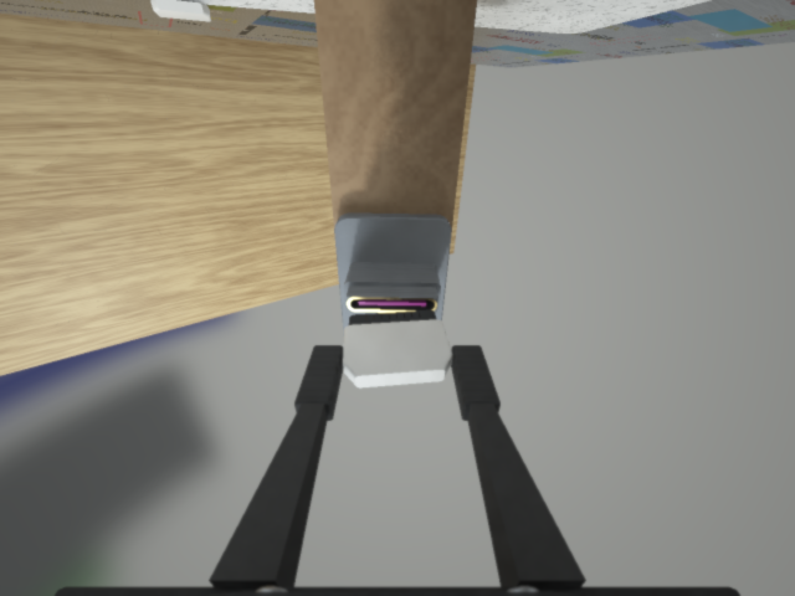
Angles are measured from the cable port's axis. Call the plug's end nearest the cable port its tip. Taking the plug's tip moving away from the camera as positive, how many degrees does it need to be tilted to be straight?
7°

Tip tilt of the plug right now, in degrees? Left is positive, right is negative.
+6°

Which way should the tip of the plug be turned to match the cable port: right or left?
Right

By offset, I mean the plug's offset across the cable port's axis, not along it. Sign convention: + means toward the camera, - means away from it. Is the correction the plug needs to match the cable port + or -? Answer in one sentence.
The correction is +.
